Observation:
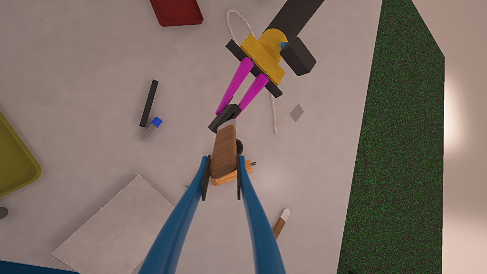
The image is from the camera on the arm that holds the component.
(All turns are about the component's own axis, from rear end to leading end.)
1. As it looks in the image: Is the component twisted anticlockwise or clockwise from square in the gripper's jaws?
Anticlockwise

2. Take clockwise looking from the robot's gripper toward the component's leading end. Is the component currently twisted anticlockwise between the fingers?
Yes
